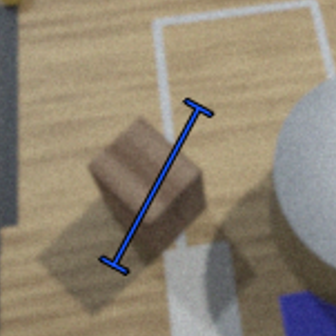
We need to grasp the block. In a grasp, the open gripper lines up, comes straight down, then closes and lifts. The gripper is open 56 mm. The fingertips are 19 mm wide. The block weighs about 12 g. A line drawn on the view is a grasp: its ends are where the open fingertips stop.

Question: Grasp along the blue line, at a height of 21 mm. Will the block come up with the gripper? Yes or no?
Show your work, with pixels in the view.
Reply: Open fingertips: [113, 265] and [198, 107]
Way in: clear.
The fingers overlap it by 14 mm from their tips.
Width at the pads: 25 mm
Once gripped, the pads press on it head-on.
Weight: about 12 g
Center of mass: [150, 187], 3 mm horizontally from the middle of where it's gripped
The pads can hold that.
Answer: Yes
